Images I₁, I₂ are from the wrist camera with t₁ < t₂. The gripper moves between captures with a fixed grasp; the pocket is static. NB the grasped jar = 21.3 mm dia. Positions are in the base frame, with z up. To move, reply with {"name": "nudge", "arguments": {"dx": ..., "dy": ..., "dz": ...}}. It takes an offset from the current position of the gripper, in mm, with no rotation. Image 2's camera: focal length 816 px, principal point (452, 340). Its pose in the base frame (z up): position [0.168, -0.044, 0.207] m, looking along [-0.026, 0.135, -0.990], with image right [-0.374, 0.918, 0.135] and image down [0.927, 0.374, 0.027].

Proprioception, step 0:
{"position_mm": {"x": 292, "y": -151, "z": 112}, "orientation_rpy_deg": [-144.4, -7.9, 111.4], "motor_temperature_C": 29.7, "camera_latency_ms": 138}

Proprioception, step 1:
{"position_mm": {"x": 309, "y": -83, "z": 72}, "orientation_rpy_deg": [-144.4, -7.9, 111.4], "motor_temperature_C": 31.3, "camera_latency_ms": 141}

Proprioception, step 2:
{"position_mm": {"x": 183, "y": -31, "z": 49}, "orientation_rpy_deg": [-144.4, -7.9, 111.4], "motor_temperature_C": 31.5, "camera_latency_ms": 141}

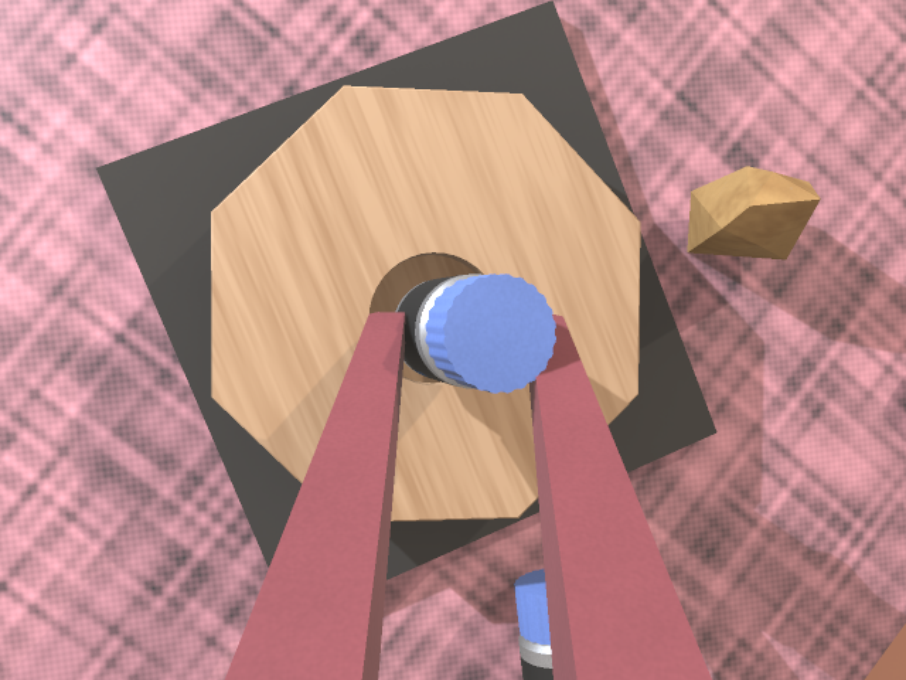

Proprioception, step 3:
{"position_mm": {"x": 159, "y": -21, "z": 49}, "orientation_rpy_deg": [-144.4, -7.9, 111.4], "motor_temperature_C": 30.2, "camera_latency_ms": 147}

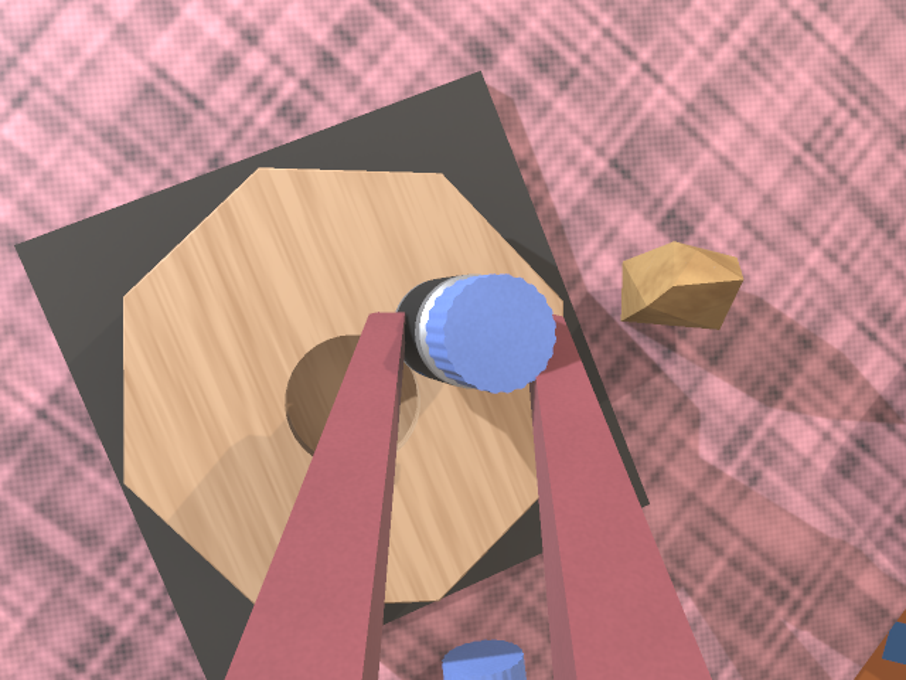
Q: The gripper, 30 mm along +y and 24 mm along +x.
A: {"name": "nudge", "arguments": {"dx": 24, "dy": 30, "dz": 0}}
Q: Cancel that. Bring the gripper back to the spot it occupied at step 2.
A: {"name": "nudge", "arguments": {"dx": 24, "dy": -10, "dz": 0}}
